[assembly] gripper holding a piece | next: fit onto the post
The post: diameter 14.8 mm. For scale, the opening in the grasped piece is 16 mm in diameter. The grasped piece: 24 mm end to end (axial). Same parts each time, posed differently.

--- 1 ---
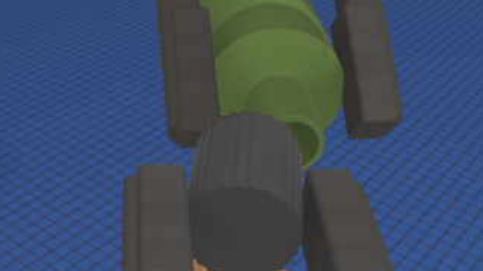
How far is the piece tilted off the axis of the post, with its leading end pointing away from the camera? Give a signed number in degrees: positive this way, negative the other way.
+4
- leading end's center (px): (248, 157)
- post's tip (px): (290, 146)
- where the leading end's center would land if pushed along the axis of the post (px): (243, 135)
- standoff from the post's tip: 7.3 mm

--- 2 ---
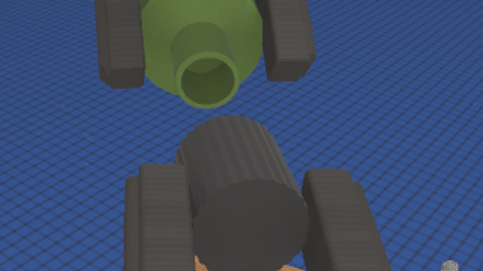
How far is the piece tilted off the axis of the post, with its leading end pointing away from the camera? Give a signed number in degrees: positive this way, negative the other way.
+5
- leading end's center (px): (226, 162)
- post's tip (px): (207, 81)
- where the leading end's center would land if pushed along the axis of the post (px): (211, 87)
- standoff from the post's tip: 29.6 mm

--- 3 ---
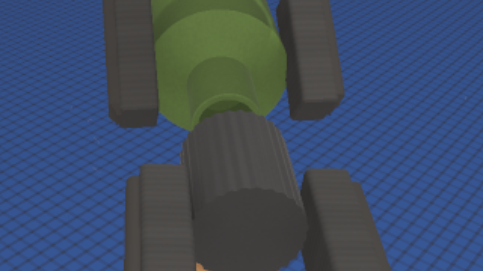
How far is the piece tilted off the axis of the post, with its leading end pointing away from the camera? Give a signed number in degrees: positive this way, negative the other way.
0
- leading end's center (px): (233, 155)
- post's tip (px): (227, 124)
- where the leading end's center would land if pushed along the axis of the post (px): (227, 122)
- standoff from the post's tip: 11.7 mm

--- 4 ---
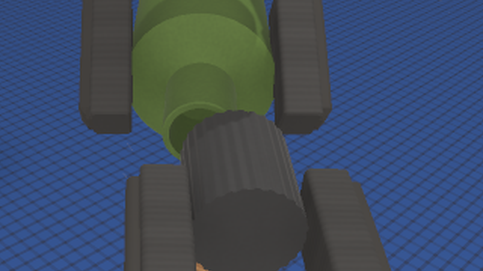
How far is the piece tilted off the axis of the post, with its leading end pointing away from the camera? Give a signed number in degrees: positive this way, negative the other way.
-1
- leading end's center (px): (233, 155)
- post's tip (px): (199, 135)
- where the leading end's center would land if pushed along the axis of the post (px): (233, 146)
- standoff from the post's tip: 2.9 mm

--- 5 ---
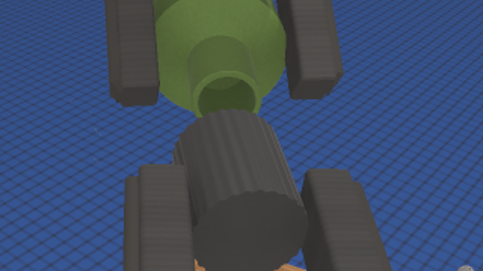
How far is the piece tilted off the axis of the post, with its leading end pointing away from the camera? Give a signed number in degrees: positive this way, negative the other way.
-3
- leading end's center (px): (225, 153)
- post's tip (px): (227, 102)
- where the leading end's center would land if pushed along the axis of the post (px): (218, 109)
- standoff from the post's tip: 15.7 mm

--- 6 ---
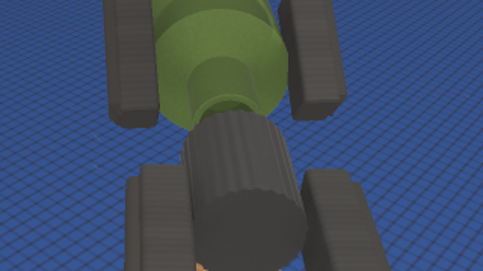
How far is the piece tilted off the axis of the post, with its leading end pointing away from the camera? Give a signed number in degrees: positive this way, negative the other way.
0
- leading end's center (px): (233, 155)
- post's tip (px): (228, 125)
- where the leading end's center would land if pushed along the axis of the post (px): (228, 125)
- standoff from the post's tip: 10.2 mm

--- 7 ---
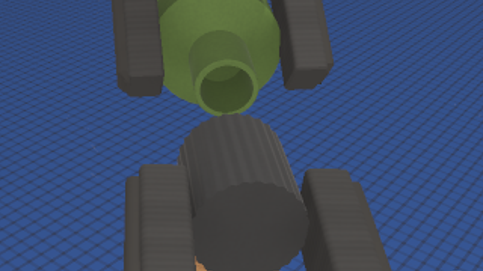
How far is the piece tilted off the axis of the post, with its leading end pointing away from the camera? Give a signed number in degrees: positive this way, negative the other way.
+3
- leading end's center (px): (230, 160)
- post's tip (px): (226, 89)
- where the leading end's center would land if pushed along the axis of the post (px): (214, 89)
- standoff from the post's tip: 28.6 mm

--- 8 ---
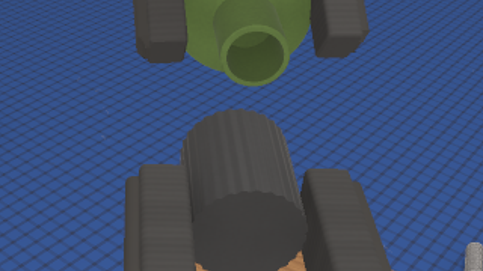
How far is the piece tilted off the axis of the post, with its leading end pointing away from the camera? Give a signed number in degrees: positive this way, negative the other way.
0
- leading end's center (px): (233, 153)
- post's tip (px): (255, 57)
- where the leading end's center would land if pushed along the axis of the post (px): (223, 96)
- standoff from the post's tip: 20.5 mm
